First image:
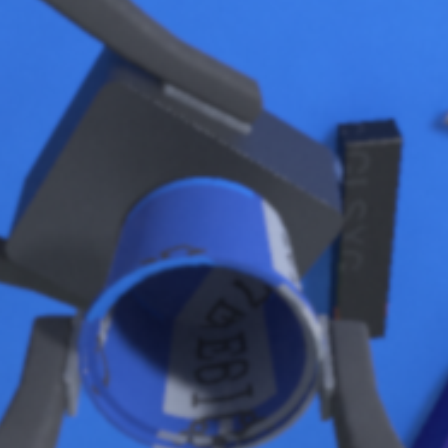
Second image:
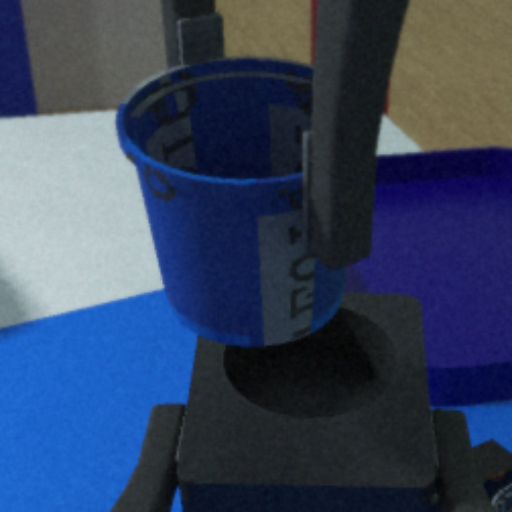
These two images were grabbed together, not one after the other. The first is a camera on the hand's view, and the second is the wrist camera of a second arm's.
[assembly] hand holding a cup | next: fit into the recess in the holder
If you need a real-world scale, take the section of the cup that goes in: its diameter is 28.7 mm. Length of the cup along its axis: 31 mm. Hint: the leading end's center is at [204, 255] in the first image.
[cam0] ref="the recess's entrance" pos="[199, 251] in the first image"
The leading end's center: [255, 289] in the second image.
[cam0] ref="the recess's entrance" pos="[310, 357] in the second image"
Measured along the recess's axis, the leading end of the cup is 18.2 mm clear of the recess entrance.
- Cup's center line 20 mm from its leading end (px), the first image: [202, 323]
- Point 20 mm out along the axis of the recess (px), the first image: [197, 312]
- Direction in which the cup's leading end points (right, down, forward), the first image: [-0.01, -0.62, 0.79]
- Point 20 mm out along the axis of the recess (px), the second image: [311, 265]
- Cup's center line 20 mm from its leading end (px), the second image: [249, 180]
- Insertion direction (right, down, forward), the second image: [-0.04, 0.70, 0.72]
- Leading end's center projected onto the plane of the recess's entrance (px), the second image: [258, 372]
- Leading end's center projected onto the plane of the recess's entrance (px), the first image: [205, 202]

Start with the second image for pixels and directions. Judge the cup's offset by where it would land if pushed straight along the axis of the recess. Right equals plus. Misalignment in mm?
-9.3 mm

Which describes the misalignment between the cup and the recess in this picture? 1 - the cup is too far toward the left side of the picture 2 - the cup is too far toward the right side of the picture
1

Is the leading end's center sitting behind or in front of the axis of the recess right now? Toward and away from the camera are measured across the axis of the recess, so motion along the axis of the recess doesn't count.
In front

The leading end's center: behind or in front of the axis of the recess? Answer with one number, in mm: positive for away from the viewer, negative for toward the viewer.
-4.0
